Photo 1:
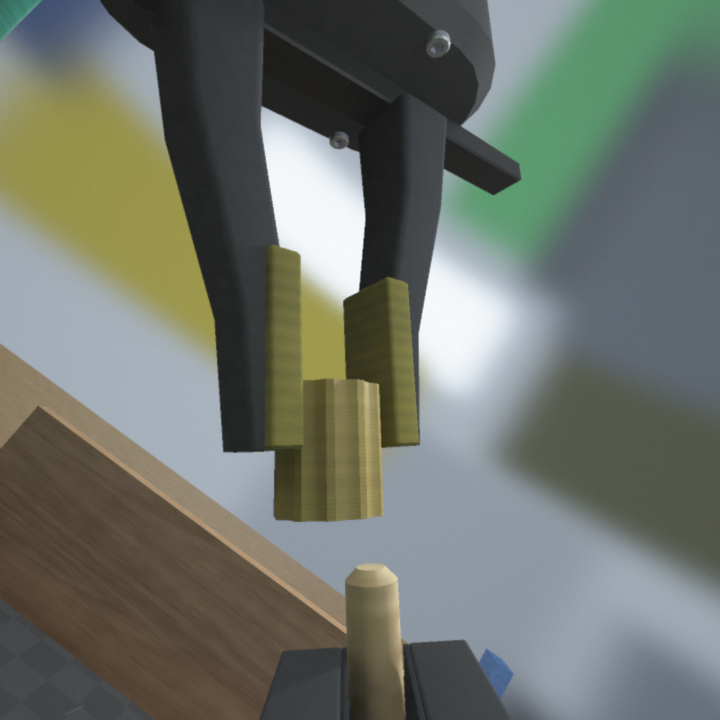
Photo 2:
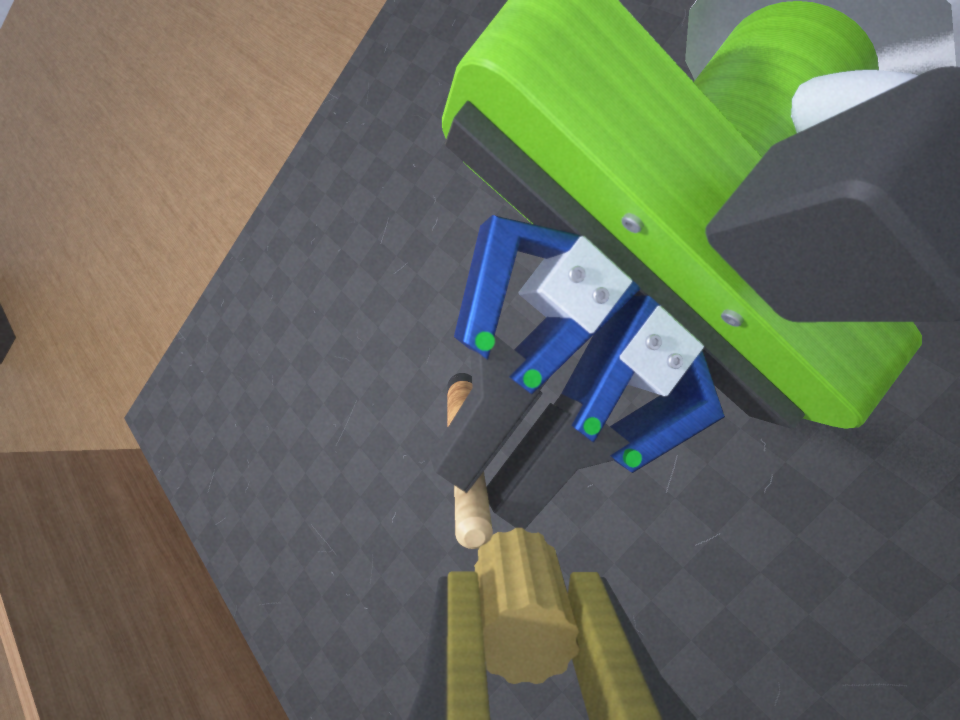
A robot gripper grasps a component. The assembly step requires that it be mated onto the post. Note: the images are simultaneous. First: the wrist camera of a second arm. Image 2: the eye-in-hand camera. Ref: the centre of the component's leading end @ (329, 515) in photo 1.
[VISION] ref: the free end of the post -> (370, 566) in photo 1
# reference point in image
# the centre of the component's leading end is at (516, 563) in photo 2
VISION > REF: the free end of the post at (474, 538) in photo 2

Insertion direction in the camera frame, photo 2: [-0.06, -0.28, 0.96]
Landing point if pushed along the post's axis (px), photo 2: (510, 536)
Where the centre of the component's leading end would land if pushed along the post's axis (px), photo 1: (331, 577)
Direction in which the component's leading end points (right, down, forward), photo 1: [0.03, 0.97, -0.24]

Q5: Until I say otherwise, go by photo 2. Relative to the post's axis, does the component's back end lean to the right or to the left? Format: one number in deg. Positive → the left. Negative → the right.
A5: 2

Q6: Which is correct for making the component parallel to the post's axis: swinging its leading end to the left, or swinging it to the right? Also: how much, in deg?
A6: Left, 2 deg
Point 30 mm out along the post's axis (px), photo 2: (483, 648)

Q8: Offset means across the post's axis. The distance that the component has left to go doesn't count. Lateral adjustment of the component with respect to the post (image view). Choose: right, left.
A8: Left

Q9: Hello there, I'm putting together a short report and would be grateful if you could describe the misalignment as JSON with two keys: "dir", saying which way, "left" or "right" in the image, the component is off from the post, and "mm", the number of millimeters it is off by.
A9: {"dir": "right", "mm": 8}
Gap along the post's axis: 9 mm
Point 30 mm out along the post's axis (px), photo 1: (362, 390)
